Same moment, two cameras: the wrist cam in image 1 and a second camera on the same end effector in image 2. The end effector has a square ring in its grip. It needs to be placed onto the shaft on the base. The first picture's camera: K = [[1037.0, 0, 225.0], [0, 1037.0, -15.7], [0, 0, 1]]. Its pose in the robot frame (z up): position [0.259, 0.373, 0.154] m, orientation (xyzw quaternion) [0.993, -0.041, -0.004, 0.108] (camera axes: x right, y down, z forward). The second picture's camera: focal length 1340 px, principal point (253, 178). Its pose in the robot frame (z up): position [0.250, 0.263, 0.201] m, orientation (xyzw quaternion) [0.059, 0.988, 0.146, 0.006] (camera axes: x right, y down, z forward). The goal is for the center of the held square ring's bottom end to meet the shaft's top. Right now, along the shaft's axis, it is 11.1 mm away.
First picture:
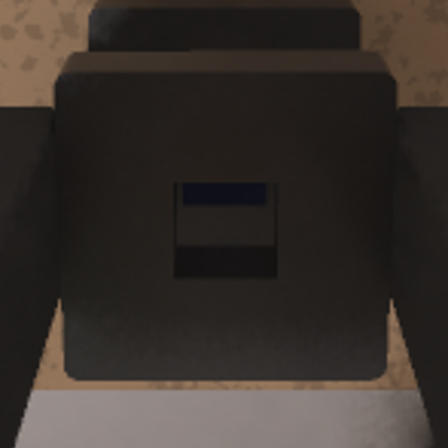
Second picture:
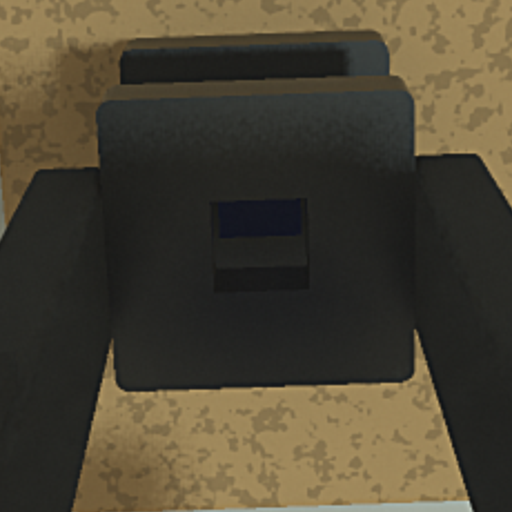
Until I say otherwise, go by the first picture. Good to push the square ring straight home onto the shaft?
Yes. It's lined up and straight, so push it straight on.
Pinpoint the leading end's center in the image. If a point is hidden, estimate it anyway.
(225, 200)
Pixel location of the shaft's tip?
(224, 166)
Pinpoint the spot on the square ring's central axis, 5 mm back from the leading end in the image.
(225, 217)
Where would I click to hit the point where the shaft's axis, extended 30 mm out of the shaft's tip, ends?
(224, 275)
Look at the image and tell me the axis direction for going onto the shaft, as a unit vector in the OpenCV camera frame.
[0.00, -0.22, 0.98]
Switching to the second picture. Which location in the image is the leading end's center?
(259, 223)
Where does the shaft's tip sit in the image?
(259, 197)
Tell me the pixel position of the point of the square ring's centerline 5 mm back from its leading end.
(259, 236)
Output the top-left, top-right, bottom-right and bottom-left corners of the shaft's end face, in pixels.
(216, 159), (299, 156), (301, 235), (219, 238)
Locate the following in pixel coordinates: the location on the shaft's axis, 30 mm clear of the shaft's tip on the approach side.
(261, 274)
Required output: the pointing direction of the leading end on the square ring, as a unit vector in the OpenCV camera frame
[0.00, -0.29, 0.96]
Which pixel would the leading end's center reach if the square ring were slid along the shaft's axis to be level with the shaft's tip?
(258, 198)
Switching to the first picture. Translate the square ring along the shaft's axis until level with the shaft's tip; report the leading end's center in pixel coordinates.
(225, 165)
